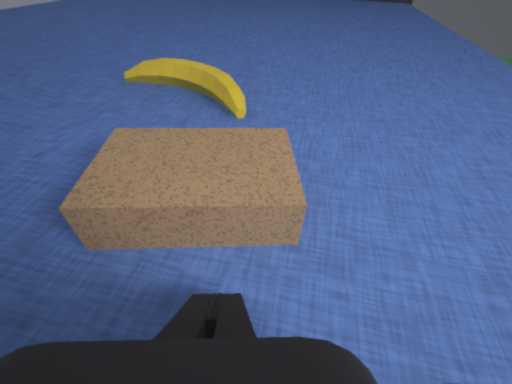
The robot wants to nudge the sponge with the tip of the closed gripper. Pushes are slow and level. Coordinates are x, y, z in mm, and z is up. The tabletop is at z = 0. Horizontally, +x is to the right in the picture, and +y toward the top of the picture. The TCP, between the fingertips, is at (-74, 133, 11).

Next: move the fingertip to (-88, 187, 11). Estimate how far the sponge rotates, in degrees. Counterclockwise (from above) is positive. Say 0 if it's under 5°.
0

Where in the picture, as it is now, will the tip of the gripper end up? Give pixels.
(200, 202)

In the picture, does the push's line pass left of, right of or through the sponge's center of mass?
Through it
